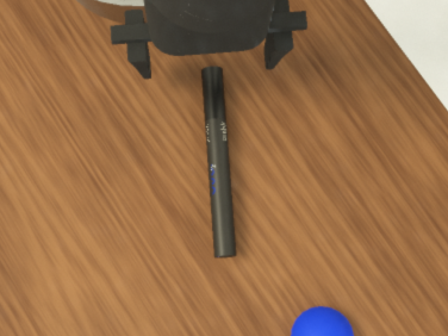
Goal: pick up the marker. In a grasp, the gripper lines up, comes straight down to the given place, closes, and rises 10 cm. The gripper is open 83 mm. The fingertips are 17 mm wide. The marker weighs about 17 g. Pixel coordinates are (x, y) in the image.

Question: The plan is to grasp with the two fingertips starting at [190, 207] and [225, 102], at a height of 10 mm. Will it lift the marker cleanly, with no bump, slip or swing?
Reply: No.
